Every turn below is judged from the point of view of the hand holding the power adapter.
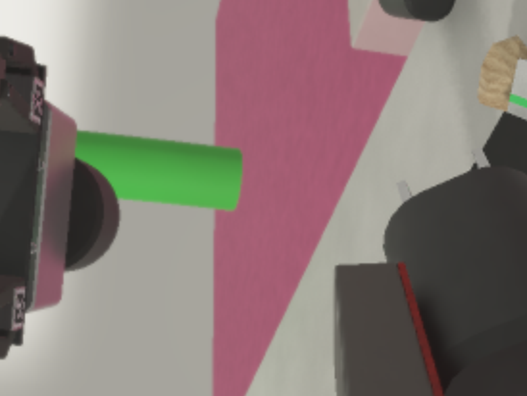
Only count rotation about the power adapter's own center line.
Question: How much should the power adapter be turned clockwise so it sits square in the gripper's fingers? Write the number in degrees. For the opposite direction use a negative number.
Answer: 24

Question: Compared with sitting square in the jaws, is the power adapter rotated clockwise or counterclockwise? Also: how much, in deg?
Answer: counterclockwise, 24°
